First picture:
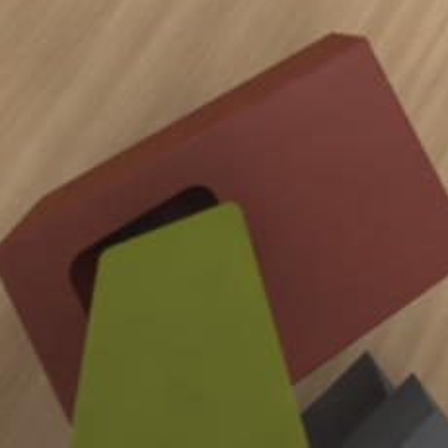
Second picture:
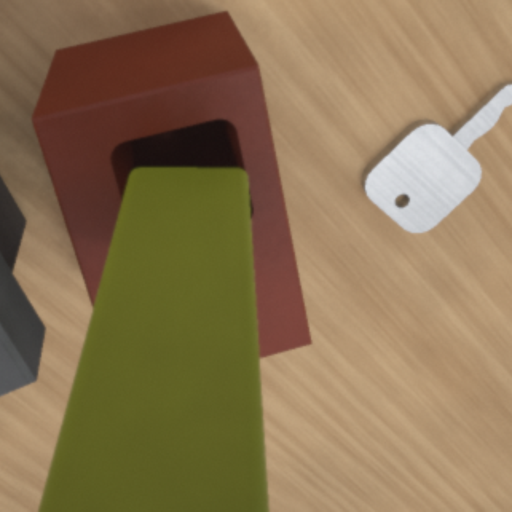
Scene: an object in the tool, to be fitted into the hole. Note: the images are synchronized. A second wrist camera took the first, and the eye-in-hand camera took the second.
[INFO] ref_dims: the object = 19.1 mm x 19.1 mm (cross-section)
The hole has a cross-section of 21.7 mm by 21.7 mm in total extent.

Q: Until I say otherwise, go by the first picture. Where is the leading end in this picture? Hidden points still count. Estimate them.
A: (186, 288)

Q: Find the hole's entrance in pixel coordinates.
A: (169, 288)

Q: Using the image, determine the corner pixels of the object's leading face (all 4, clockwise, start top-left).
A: (107, 254), (231, 206), (262, 321), (140, 374)

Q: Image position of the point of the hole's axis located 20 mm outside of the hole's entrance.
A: (161, 346)

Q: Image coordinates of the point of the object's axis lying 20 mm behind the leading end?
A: (193, 373)

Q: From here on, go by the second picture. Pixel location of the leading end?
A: (189, 214)

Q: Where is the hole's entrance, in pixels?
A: (184, 186)

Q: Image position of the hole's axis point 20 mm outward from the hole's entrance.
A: (195, 259)

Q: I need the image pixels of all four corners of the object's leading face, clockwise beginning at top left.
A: (137, 170), (240, 170), (239, 257), (141, 256)

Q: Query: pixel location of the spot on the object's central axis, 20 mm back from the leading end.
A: (181, 302)

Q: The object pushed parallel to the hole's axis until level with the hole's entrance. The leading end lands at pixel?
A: (187, 199)

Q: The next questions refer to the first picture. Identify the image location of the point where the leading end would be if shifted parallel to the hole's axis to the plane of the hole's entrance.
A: (187, 277)

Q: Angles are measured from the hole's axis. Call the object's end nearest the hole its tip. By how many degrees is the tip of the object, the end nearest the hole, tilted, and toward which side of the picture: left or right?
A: 4° to the left

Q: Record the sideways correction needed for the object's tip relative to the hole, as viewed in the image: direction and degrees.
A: Right, 4°

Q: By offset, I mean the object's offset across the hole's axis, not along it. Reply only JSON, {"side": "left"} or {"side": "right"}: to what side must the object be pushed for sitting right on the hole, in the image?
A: {"side": "left"}

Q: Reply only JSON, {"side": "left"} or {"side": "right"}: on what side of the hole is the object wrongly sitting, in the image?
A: {"side": "right"}

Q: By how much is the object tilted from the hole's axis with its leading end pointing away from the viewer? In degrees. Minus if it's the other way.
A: -7

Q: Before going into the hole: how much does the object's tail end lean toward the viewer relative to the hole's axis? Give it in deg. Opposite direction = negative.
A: -7

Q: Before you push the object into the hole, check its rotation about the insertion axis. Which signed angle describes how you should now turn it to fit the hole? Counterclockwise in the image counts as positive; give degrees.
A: +11°

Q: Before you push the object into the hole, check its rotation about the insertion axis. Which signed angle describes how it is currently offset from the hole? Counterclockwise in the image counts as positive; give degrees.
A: -11°

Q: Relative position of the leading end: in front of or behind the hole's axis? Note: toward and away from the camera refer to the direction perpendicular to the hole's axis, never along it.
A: in front
